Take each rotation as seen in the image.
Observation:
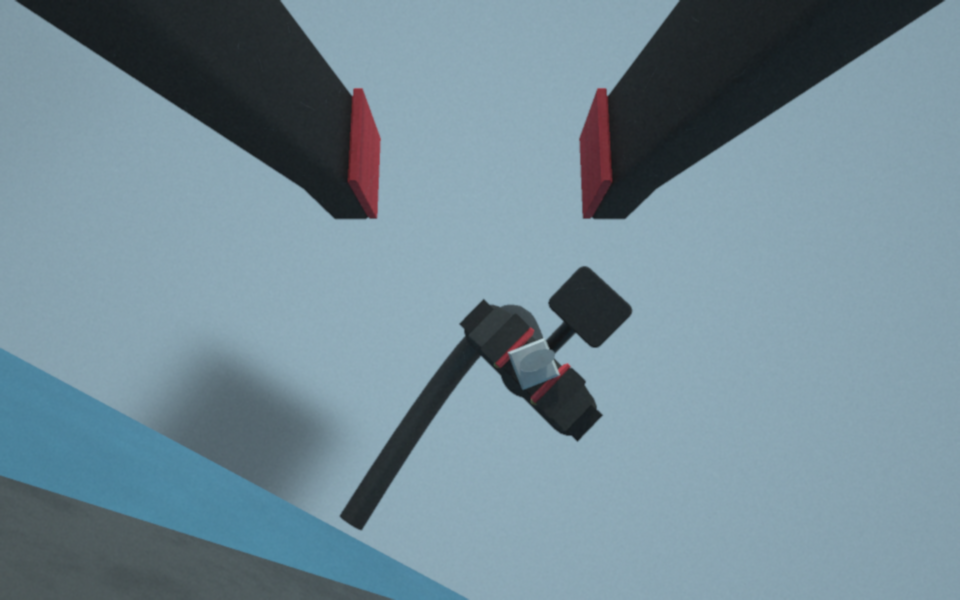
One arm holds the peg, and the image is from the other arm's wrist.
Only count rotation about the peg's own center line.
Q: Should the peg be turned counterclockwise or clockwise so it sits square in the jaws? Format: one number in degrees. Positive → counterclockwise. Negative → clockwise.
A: 24

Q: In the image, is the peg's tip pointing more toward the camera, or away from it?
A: Toward

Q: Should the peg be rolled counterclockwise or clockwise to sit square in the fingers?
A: Counterclockwise
